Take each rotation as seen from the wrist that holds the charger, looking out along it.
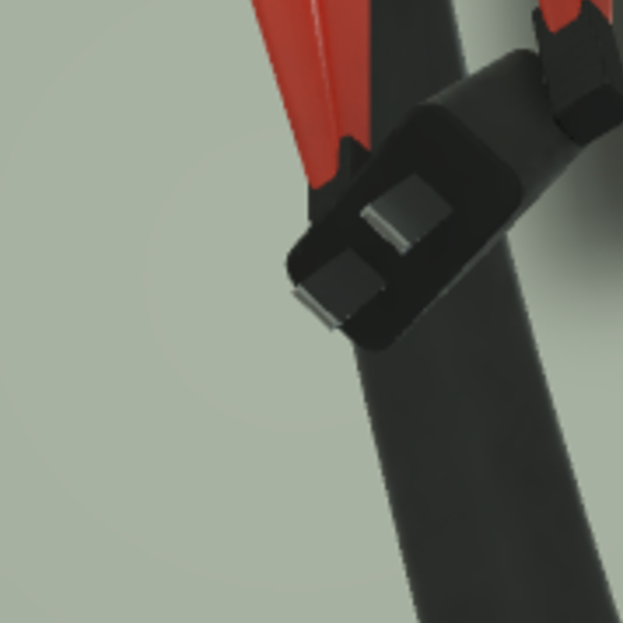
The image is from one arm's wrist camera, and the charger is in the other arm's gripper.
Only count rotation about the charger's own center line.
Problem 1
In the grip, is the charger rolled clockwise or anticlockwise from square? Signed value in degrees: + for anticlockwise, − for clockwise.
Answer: -15.0
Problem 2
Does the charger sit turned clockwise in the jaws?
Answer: Yes
